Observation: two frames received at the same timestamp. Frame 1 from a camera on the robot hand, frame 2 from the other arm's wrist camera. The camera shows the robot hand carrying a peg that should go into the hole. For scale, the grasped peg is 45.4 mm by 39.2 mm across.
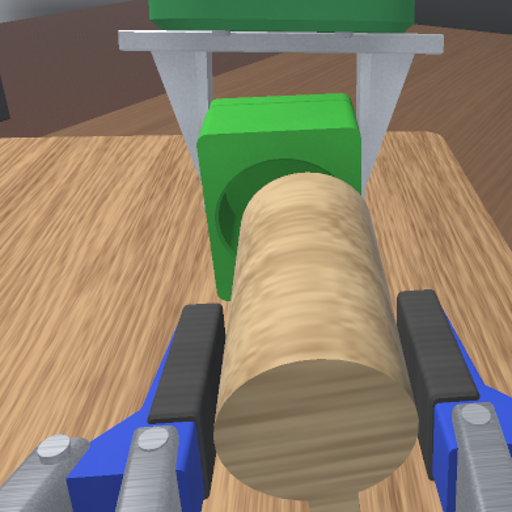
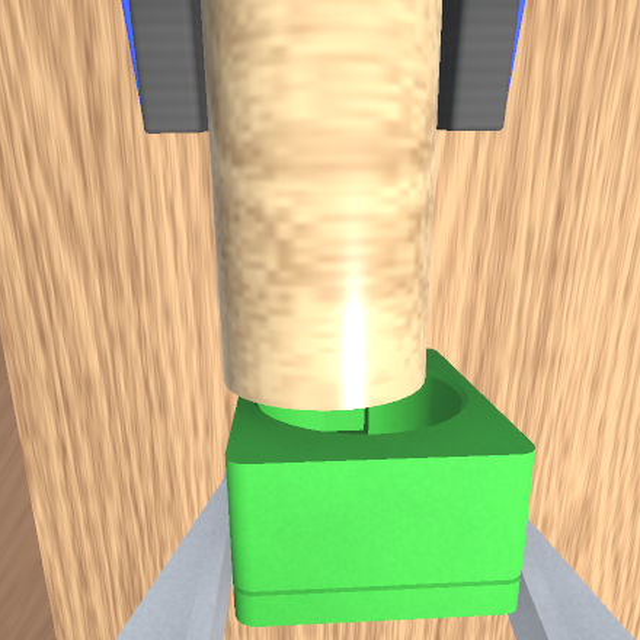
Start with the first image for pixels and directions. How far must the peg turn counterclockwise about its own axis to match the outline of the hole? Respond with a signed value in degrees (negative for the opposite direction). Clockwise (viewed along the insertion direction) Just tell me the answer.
-7
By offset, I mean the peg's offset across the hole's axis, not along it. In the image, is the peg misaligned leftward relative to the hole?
No
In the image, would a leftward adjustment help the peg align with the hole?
Yes
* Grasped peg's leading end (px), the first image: [307, 230]
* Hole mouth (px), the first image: [284, 220]
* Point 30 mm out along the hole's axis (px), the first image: [284, 283]
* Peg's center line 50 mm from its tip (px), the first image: [313, 355]
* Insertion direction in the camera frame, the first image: [-0.07, -0.44, 0.89]
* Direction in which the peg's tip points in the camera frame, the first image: [-0.07, -0.44, 0.89]
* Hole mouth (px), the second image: [357, 389]
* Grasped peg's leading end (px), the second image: [323, 373]
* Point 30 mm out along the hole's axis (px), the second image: [359, 232]
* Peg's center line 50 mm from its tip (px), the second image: [321, 97]
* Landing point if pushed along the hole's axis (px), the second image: [324, 386]
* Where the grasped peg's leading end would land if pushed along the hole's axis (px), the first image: [306, 225]
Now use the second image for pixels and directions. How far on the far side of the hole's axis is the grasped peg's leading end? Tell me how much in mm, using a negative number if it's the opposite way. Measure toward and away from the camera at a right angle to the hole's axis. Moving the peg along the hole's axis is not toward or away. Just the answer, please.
1.5
